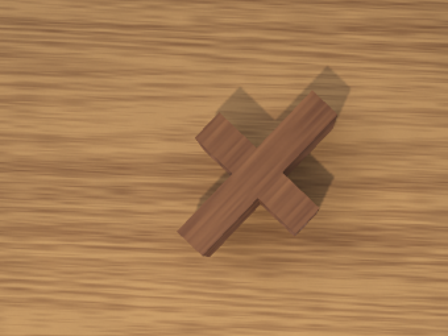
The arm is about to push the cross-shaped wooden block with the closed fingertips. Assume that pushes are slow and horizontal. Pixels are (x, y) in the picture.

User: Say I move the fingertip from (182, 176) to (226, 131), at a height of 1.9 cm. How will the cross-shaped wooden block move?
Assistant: It slides, and turns clockwise by about 25° (seen from above).
